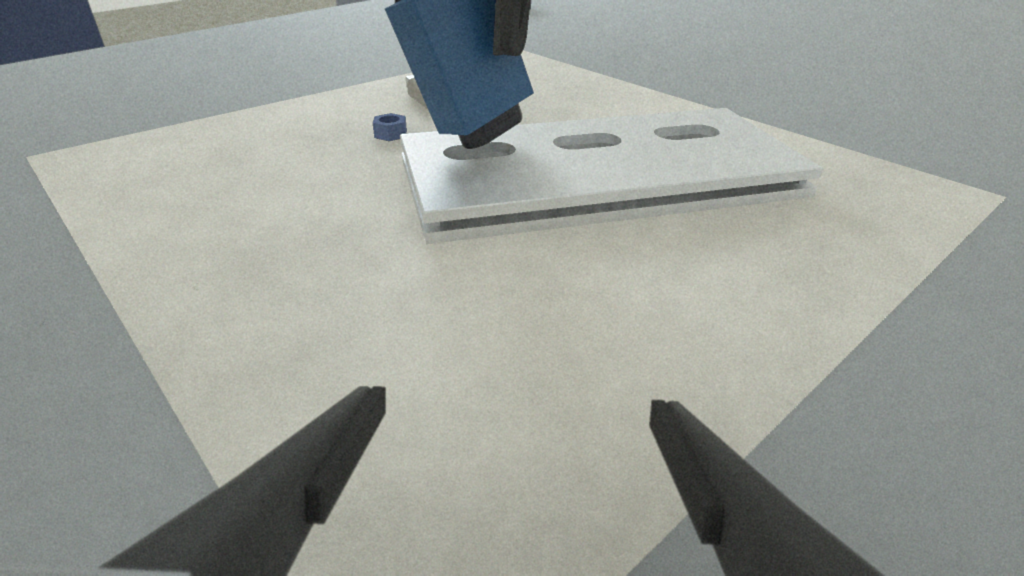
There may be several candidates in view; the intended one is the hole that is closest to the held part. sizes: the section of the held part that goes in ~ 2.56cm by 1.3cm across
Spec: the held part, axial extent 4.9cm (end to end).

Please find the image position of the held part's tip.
(493, 132)

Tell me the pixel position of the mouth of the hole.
(479, 150)

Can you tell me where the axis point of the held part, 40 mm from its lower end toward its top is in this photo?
(449, 16)

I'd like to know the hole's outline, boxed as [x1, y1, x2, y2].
[443, 142, 515, 159]

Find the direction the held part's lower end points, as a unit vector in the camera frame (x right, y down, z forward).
[0.34, 0.79, 0.50]

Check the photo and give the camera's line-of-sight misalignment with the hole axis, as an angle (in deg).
67 degrees

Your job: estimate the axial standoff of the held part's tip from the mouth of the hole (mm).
5.4 mm

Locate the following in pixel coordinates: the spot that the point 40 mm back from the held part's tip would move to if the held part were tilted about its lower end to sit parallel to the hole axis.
(493, 9)

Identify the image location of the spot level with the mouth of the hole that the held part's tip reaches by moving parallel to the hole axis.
(493, 147)

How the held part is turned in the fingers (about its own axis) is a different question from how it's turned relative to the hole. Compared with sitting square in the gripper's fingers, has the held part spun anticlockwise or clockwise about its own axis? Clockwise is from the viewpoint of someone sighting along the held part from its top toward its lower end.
clockwise

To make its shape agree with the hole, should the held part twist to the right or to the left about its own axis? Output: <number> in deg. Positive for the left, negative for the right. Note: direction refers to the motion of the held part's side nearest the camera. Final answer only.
27

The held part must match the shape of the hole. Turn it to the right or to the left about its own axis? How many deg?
left, 27 degrees

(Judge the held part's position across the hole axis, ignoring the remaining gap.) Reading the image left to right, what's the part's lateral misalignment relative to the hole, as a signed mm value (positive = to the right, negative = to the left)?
+5.0 mm

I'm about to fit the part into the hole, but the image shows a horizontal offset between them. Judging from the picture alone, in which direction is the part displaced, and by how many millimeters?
Right, 5.0 mm.

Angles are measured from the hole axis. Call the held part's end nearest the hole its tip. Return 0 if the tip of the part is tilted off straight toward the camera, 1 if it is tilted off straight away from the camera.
0

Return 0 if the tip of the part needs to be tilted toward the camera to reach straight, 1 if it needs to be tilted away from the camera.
1

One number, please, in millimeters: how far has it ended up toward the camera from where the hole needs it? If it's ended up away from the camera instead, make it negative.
-3.0 mm

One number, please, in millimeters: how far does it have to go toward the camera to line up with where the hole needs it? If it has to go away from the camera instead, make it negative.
+3.0 mm

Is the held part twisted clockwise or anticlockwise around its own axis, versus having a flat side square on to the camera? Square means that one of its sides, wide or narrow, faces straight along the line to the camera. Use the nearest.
anticlockwise
